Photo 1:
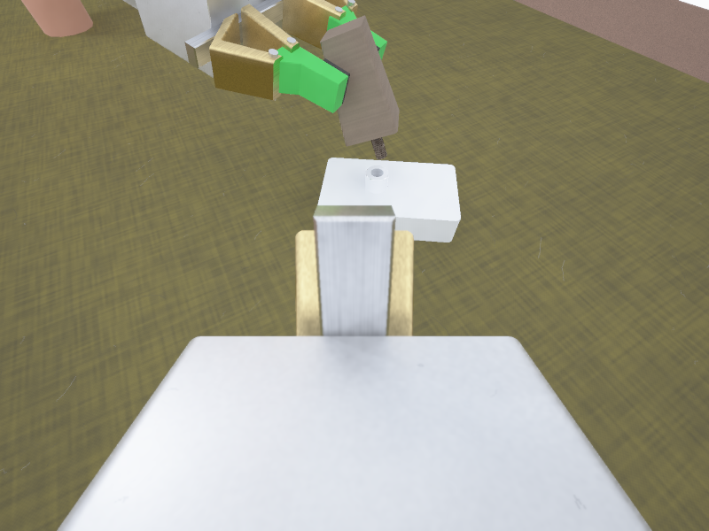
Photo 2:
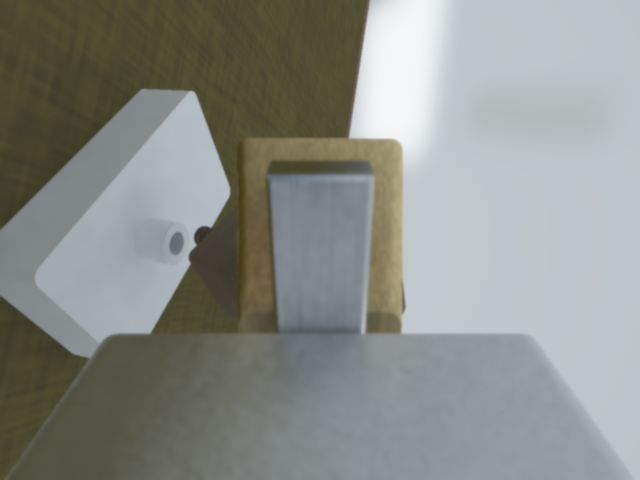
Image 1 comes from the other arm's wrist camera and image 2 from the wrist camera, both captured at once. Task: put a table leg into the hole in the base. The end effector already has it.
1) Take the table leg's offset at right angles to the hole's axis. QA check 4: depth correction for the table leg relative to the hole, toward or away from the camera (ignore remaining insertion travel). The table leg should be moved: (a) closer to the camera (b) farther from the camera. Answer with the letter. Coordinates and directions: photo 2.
b
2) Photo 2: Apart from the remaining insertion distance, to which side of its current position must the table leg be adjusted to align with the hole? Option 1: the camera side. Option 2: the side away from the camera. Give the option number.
2
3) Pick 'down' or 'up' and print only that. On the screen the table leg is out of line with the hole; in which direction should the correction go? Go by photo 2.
down
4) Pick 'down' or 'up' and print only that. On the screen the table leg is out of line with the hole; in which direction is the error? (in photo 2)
up
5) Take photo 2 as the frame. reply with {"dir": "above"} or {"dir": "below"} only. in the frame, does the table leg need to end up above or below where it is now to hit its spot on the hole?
{"dir": "below"}
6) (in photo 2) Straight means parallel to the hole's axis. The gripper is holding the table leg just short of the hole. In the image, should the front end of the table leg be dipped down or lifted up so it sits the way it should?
down
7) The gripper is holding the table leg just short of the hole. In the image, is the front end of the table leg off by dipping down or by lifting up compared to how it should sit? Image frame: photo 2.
up
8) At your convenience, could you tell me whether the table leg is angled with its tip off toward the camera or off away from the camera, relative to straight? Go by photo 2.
Away
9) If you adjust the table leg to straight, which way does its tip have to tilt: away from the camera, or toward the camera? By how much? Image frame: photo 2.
Toward the camera, 17 degrees
